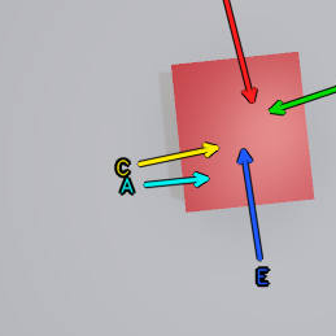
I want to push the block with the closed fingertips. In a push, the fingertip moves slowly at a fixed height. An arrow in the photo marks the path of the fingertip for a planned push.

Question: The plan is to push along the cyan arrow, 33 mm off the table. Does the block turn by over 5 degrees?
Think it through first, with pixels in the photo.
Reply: The push goes from [145, 184] to [206, 178].
In the photo, it goes mostly right.
The center of mass is at [242, 138]. Projected to the push's height, it's at [242, 133].
The push's line passes below the center of mass.
Pushing right, below the center of mass, turns it counterclockwise.
Answer: Yes
